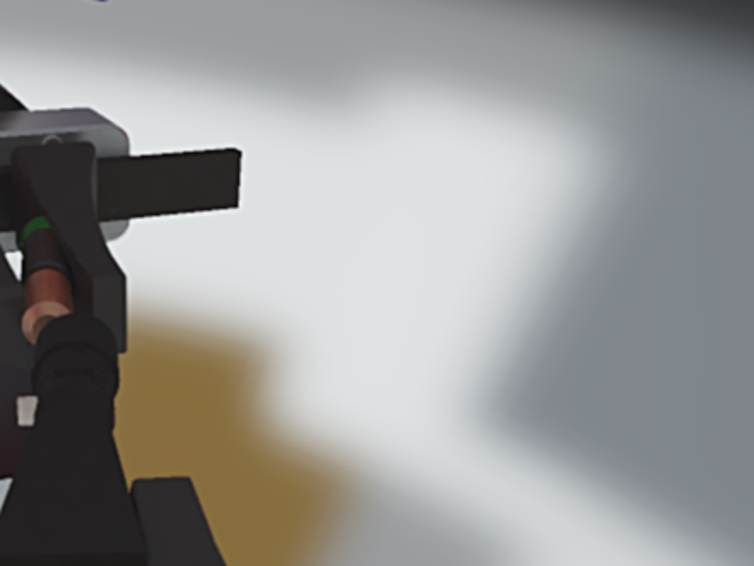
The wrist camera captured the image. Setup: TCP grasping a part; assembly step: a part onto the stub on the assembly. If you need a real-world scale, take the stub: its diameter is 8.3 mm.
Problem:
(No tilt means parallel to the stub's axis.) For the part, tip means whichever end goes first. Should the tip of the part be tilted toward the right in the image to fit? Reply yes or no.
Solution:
no
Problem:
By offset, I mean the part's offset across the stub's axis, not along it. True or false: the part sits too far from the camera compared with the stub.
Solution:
True
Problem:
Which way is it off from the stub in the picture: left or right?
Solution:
Right
